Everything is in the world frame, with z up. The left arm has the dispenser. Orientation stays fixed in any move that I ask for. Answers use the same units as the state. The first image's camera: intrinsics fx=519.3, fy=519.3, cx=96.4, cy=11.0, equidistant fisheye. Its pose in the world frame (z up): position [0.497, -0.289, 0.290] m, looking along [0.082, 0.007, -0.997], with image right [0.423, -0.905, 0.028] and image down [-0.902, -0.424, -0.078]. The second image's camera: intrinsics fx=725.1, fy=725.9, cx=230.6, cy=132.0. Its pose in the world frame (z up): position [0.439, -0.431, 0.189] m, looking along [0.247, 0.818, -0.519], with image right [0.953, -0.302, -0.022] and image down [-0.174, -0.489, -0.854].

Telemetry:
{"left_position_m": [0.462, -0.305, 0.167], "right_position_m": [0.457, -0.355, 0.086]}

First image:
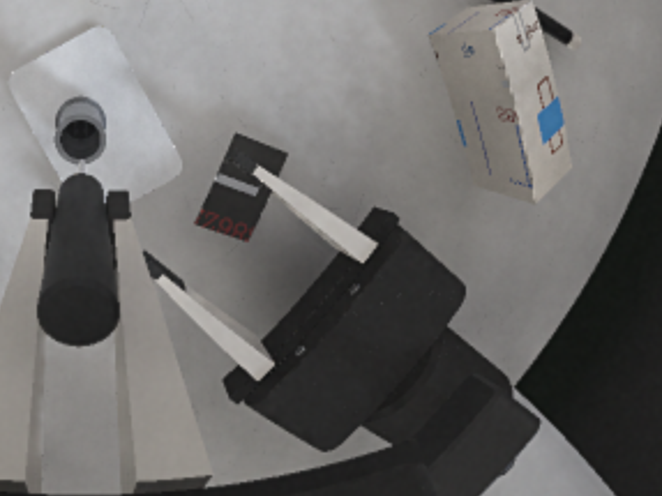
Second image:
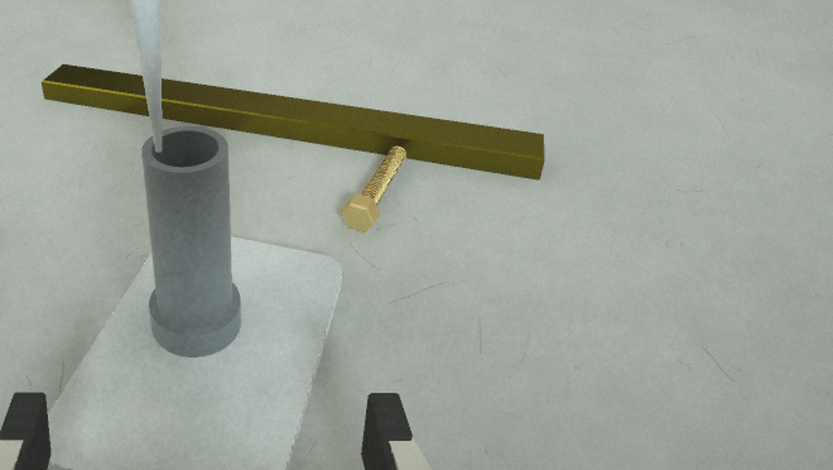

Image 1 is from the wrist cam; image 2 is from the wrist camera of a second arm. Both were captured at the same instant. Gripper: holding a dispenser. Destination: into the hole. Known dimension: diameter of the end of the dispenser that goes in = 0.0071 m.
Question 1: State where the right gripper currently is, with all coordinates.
[0.457, -0.355, 0.086]
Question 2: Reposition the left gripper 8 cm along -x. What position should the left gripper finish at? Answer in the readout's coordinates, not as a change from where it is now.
[0.382, -0.305, 0.167]
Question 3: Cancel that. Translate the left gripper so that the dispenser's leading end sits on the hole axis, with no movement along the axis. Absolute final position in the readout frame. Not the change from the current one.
[0.468, -0.301, 0.167]
